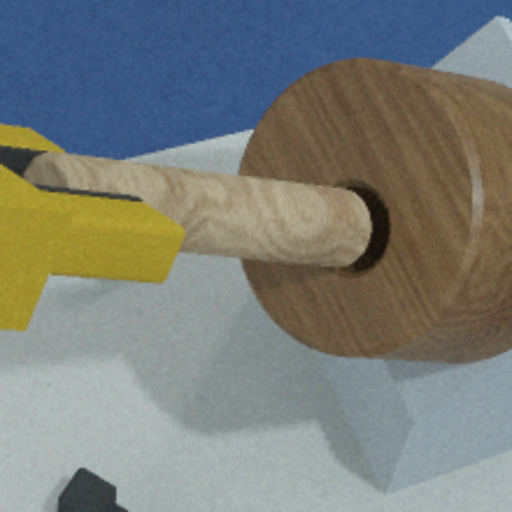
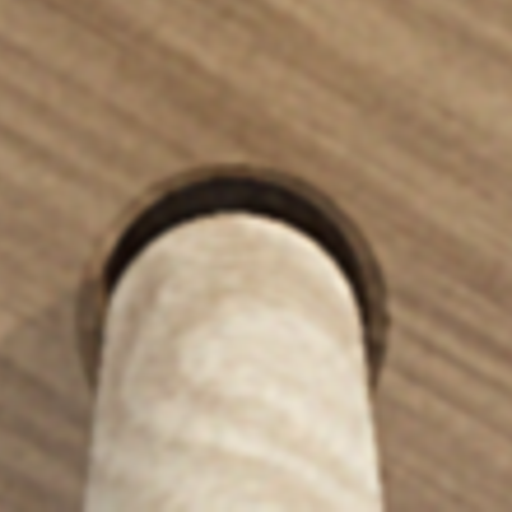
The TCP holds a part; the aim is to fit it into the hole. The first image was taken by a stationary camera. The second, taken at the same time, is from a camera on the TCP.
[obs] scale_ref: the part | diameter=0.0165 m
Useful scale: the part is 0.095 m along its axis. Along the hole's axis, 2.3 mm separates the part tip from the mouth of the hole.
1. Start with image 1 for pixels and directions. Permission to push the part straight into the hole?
Yes. It's lined up and straight, so slide it straight in.
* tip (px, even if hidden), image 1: [343, 228]
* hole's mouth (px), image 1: [349, 228]
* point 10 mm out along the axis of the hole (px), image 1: [321, 225]
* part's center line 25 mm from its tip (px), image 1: [270, 220]
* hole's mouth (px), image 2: [232, 320]
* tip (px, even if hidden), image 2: [232, 333]
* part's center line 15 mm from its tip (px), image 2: [232, 427]
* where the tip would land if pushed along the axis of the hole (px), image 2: [232, 320]
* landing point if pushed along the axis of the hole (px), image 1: [349, 228]
